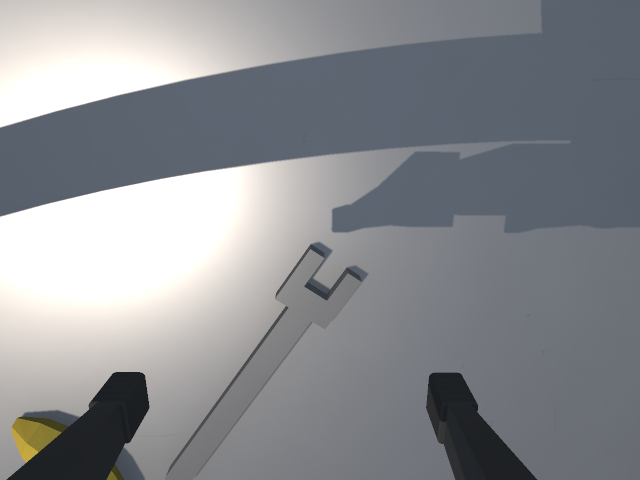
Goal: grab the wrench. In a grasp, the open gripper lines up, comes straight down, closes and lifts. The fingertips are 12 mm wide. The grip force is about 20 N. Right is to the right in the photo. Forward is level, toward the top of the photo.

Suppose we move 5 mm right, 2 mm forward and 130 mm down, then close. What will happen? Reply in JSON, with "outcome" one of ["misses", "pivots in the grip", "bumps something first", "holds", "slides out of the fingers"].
{"outcome": "pivots in the grip"}

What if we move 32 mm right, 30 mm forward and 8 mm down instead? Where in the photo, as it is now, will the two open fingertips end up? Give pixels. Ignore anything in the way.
[246, 292] and [528, 293]

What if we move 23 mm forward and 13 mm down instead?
[154, 307] and [422, 307]

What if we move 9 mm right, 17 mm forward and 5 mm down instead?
[174, 334] and [454, 335]

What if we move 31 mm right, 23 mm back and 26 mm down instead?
[258, 397] and [484, 397]
